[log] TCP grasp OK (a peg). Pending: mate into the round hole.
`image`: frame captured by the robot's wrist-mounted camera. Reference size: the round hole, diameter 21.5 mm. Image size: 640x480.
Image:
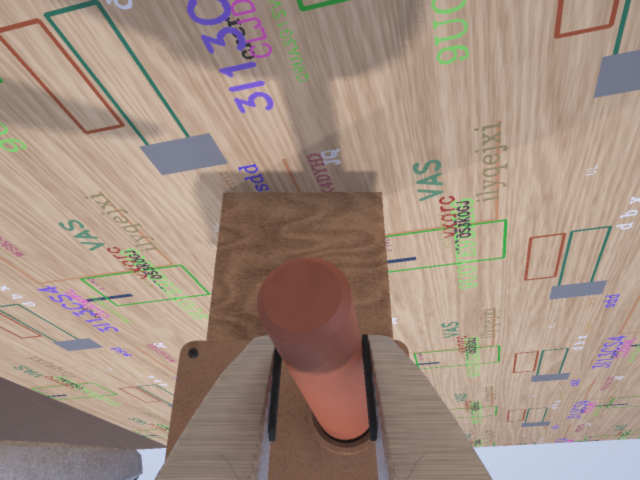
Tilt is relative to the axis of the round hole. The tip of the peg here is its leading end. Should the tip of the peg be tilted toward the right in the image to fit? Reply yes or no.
no

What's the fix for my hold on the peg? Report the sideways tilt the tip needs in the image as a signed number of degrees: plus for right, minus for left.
-8°
